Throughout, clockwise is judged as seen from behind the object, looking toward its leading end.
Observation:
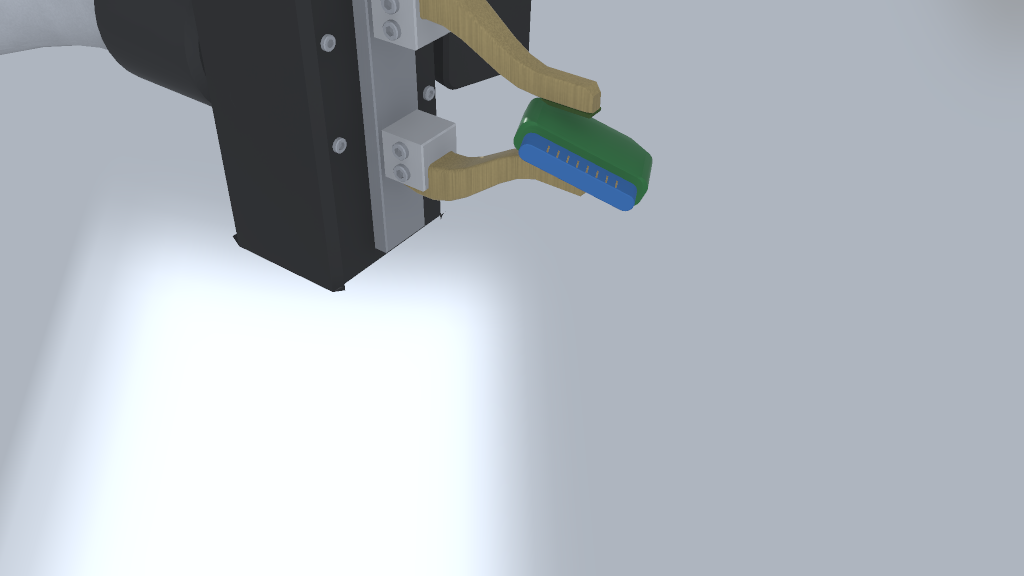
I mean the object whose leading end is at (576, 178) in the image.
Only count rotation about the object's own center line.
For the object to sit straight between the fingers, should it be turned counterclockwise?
no
